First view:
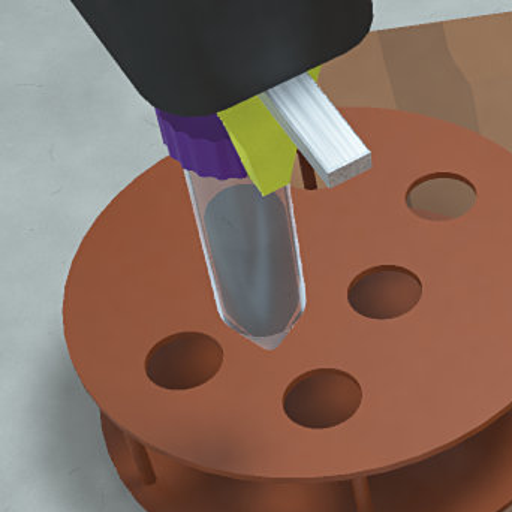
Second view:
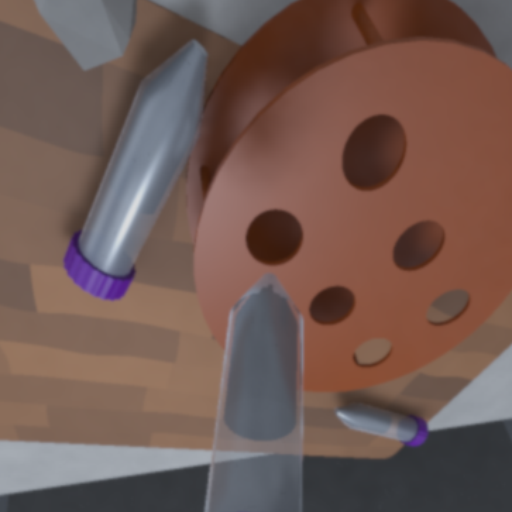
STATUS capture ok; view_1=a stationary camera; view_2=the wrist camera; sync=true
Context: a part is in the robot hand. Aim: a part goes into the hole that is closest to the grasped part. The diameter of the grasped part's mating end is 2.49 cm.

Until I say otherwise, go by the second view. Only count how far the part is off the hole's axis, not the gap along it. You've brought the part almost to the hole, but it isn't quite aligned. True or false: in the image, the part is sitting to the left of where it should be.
True
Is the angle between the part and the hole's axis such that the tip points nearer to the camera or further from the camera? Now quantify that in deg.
4 degrees further
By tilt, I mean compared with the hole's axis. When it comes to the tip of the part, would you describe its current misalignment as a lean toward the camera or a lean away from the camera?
Away
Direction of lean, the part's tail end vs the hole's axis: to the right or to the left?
Left
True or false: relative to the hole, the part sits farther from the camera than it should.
False
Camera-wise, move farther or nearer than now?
Farther
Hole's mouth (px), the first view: (322, 397)
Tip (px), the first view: (269, 340)
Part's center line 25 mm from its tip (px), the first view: (260, 294)
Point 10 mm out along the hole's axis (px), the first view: (317, 377)
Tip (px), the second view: (269, 280)
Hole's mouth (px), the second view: (274, 239)
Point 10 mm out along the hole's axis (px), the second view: (278, 254)
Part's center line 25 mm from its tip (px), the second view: (266, 330)
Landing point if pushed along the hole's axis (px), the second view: (253, 205)
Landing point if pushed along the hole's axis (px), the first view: (293, 434)
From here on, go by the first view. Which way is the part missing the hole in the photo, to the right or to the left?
It's missing it to the left.
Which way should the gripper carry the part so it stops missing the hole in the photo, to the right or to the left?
It should carry it to the right.
